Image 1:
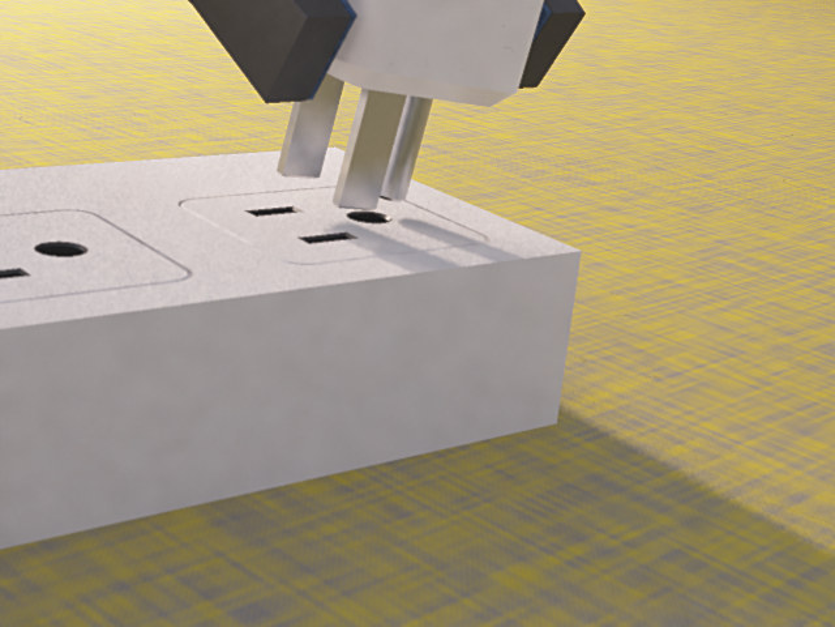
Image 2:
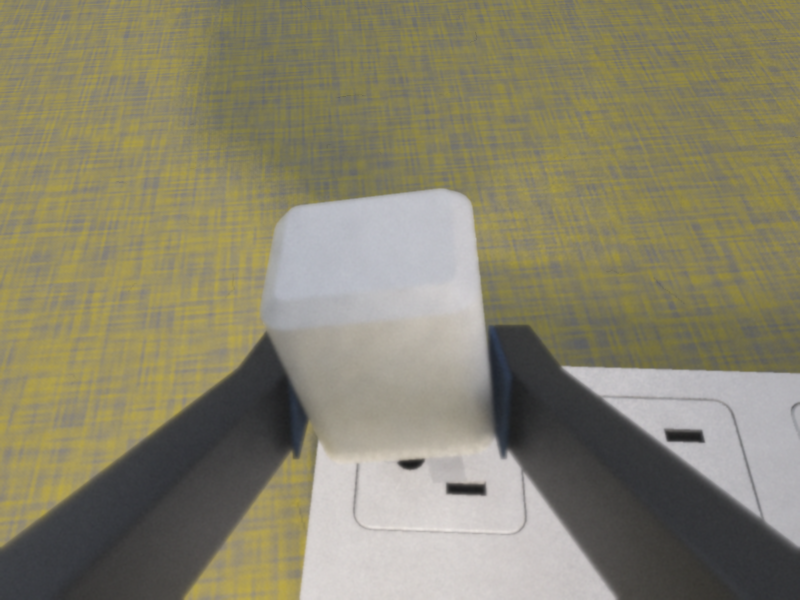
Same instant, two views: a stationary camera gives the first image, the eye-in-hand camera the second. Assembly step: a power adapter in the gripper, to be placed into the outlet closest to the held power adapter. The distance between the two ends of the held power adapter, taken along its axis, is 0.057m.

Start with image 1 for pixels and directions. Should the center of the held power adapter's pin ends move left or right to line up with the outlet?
Left

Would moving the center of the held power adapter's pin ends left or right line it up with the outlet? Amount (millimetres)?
2.6 mm left

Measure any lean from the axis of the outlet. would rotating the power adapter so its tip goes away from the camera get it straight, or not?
yes

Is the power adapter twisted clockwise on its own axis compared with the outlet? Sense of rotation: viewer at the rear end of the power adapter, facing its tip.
No

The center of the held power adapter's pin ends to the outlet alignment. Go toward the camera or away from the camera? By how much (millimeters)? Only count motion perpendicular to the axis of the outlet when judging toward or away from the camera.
2.5 mm toward

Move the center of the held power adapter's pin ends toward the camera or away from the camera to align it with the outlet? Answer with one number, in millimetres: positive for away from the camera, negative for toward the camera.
-2.5
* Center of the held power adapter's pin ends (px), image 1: x=354, y=194
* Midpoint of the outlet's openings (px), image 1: x=333, y=220
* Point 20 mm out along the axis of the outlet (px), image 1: x=346, y=71
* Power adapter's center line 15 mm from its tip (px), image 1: x=383, y=86
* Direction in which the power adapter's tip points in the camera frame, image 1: [-0.26, 0.93, 0.27]
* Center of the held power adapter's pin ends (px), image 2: x=422, y=451
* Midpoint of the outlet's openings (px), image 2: x=439, y=456
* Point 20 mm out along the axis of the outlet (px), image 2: x=444, y=407
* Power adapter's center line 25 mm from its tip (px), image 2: x=402, y=377
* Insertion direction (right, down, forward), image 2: [0.00, 0.61, 0.79]
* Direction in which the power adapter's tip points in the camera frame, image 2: [0.16, 0.66, 0.74]
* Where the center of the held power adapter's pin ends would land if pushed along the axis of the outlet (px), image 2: x=421, y=458
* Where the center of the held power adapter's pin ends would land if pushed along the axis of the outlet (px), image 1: x=352, y=217

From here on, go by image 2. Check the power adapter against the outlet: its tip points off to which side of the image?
Right

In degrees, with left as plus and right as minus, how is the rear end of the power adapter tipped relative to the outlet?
+9°

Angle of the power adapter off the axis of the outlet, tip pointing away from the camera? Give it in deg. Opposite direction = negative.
-3

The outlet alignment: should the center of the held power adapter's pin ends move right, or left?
Right
